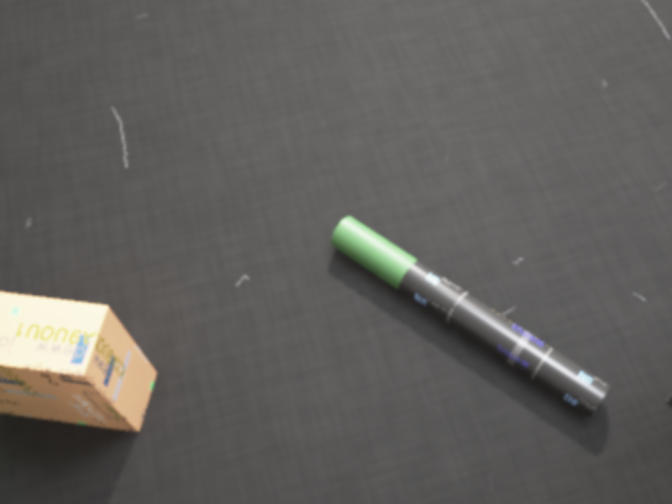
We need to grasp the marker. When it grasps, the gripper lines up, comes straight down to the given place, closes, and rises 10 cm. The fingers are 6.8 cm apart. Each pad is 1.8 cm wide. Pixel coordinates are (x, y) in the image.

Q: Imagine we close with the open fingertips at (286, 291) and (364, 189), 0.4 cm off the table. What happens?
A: It's held firmly, and lifts cleanly.
